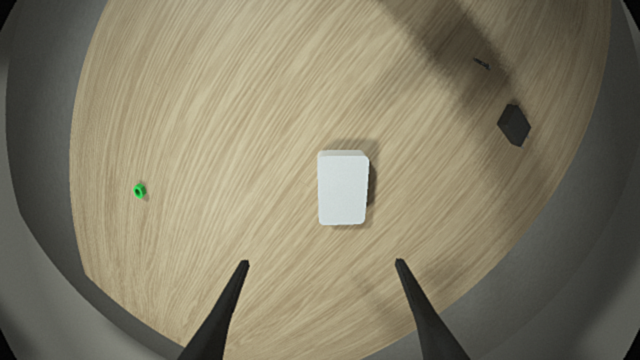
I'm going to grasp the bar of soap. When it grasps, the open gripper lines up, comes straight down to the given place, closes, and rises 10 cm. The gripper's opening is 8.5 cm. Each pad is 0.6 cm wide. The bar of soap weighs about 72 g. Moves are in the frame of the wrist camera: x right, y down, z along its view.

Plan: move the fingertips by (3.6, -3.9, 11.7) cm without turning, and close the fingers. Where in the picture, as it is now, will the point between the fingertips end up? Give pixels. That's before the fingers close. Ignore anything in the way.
(354, 187)

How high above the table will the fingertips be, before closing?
1.2 cm

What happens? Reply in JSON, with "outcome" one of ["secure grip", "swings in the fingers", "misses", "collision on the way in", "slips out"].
{"outcome": "secure grip"}
